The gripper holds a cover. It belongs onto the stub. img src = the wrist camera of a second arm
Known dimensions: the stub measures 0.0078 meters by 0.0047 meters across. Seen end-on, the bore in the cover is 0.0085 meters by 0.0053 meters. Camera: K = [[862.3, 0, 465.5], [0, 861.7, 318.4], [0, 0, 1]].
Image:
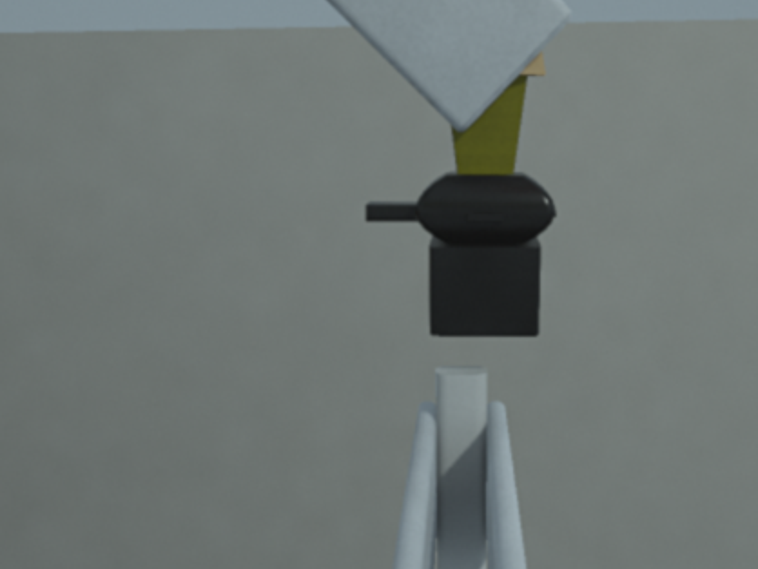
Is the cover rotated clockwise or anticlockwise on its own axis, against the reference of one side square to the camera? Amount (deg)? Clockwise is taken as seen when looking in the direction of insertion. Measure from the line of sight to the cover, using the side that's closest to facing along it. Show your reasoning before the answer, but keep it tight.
Across its leading end, its midline runs from (431, 326) to (536, 326)
Square to the camera, that would run from (431, 325) to (536, 326)
So it's rolled about 0°
Answer: 0°

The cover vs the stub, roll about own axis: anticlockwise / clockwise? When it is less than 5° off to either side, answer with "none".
none

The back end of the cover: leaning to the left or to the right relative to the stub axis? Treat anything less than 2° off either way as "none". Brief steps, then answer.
Leading end at (484, 326)
30 mm back along its center line: (485, 121)
If it were straight, that would be at (485, 121)
The difference has a component of 0.5 px to the right
At about 7.05 px/mm, that's 0.5 / 7.05 = 0.1 mm
Its back end leans asin(0.1 / 30) = 0° that way
Answer: none

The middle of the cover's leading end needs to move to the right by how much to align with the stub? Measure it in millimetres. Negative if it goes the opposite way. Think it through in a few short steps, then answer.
Leading end at (484, 326), stub at (461, 370)
Gap along the axis ≈ 6.8 mm
Pushed straight on, it lands at (483, 369)
Its miss has a component of 22.6 px to the right
Scale that way ≈ 6.57 px/mm
Offset = 22.6 / 6.57 = 3.4 mm
Answer: -3.4
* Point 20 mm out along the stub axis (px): (461, 239)
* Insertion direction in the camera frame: [0.00, 0.97, 0.24]
